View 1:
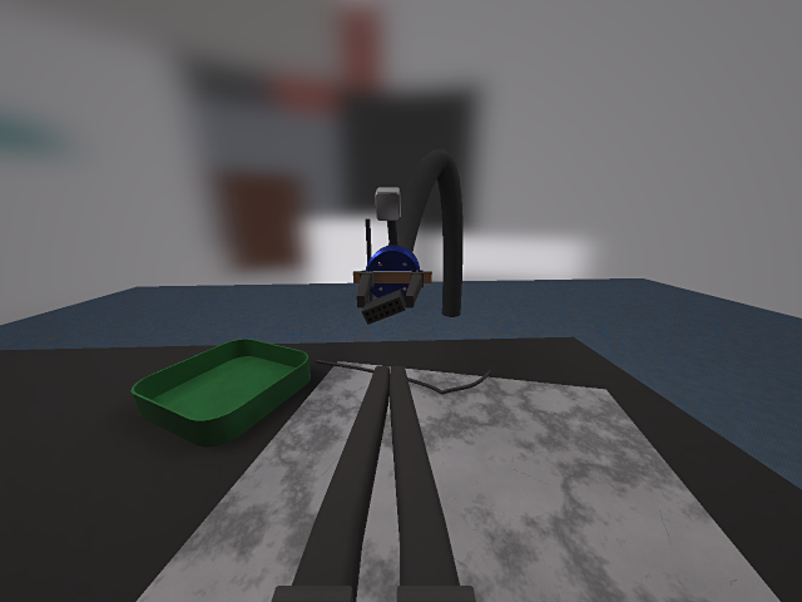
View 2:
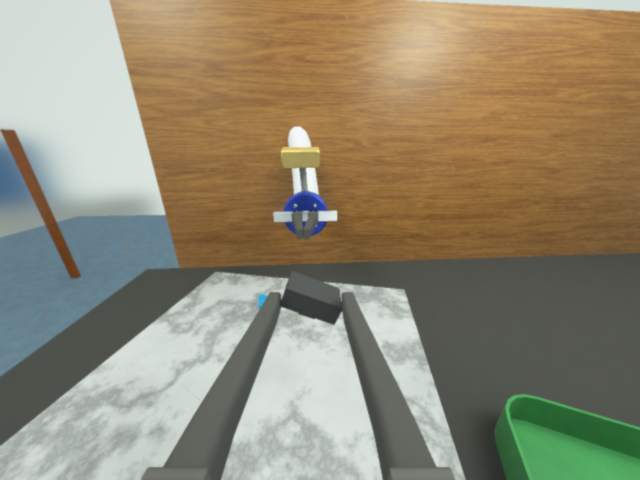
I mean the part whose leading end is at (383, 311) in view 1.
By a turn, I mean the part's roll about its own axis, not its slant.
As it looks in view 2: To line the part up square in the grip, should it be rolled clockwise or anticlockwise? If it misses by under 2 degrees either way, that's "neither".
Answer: anticlockwise
